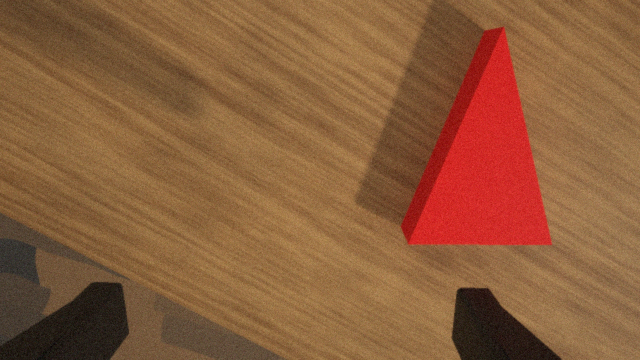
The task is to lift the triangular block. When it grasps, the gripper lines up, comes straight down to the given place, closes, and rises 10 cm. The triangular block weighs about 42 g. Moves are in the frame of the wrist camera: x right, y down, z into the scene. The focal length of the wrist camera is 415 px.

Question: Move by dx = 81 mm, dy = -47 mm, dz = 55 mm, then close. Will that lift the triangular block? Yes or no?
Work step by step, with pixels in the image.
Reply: Open fingertips: (389, 151) and (611, 153)
Their height above the table: 10 mm
Way in: clear.
The fingers overlap it by 9 mm from their tips.
Width at the pads: 37 mm
Once gripped, the pads press on it about 20° from head-on.
Weight: about 42 g
Center of mass: (478, 172), 8 mm horizontally from the middle of where it's gripped
The pads can hold that.
Answer: Yes

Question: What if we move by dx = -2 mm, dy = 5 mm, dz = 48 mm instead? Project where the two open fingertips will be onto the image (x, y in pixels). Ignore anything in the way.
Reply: (180, 283) and (409, 286)

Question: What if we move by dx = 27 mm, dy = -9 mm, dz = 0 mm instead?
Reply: (227, 277) and (555, 282)
